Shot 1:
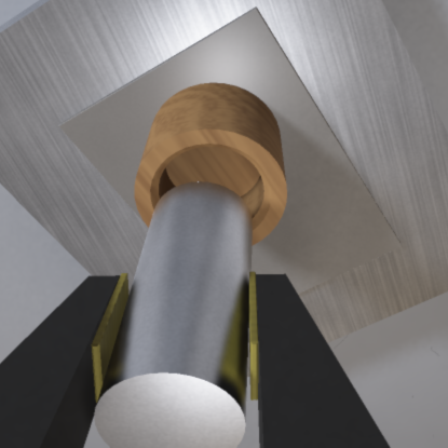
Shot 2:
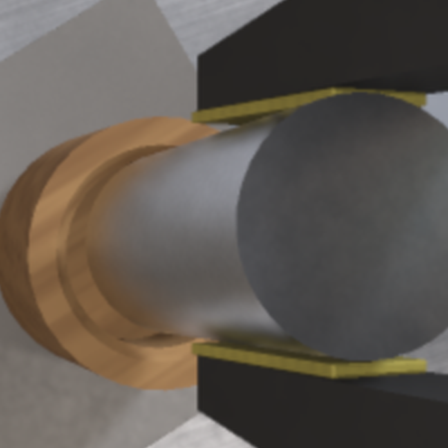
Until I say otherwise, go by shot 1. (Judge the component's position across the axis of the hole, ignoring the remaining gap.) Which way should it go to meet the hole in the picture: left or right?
Right
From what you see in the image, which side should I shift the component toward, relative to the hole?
The right
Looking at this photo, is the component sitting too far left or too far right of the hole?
It's sitting too far left.
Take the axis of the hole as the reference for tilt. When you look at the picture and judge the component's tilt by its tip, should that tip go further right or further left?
The tip should go further left.
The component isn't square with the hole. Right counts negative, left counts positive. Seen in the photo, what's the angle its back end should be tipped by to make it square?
-2°
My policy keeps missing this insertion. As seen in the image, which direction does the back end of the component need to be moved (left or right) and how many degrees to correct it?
Right, 2 degrees
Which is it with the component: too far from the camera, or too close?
Too far from the camera, 1.8 mm.
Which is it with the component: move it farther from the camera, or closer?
Move it closer to the camera, 1.8 mm.
